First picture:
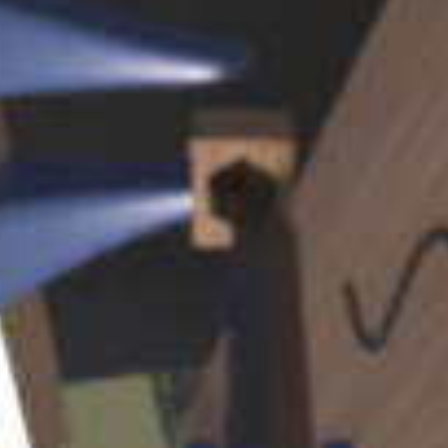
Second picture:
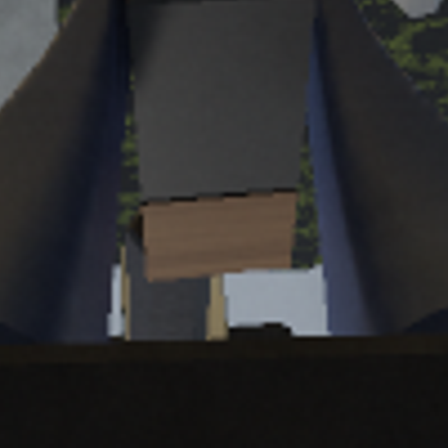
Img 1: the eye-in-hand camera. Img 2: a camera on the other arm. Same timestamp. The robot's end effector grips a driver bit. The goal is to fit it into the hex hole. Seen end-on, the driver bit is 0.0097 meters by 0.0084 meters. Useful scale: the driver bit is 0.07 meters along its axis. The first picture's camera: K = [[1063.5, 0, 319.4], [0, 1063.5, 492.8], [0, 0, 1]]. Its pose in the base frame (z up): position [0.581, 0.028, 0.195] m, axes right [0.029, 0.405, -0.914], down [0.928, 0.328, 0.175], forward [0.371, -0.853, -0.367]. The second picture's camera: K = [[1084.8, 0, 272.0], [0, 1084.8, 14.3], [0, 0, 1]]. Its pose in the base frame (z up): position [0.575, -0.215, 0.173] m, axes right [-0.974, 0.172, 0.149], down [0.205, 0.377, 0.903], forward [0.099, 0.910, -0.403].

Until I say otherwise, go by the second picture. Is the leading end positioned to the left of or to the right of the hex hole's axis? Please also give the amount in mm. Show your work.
Leading end at x=171, y=224, hex hole at x=212, y=220
Gap along the axis ≈ 4.0 mm
Pushed straight in, it lands at x=170, y=202
Its miss has a component of 42.3 px to the left
Scale that way ≈ 9.69 px/mm
Offset = 42.3 / 9.69 = 4.4 mm
Answer: left, 4.4 mm
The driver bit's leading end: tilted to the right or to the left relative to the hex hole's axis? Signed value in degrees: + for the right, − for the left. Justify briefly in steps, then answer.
Leading end at x=171, y=224
20 mm back along its center line: x=168, y=320
If it were straight, that would be at x=175, y=321
The difference has a component of 6.5 px to the left
At about 8.4 px/mm, that's 6.5 / 8.4 = 0.8 mm
Its rear end leans asin(0.8 / 20) = 2° that way, so its leading end points to the right
Answer: 2
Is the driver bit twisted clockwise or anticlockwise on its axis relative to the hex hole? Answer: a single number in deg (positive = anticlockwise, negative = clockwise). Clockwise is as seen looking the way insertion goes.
-1
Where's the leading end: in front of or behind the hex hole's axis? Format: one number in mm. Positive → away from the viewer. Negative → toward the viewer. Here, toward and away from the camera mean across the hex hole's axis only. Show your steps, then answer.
The second picture: leading end at x=171, y=224, hex hole at x=212, y=220
The first picture: leading end at x=263, y=238, hex hole at x=242, y=195
Let g be the gap along the axis, d the offset away from the second picture's camera, and s the offset to the right in the second picture
s ≈ -4.4 mm
In the second picture it looks 0.4 mm out along the axis: 0.57 g - 0.82 d - 0.03 s = 0.4
In the first picture it looks 2.9 mm across the axis (right is positive): 0.99 d - 0.1 s = 2.9
Solving: g = 4.0 mm, d = 2.5 mm
Answer: 2.5
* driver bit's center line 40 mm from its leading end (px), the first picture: x=267, y=413
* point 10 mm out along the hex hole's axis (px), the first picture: x=241, y=225
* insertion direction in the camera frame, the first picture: [-0.05, -0.60, 0.80]
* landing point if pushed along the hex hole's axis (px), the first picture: x=263, y=226
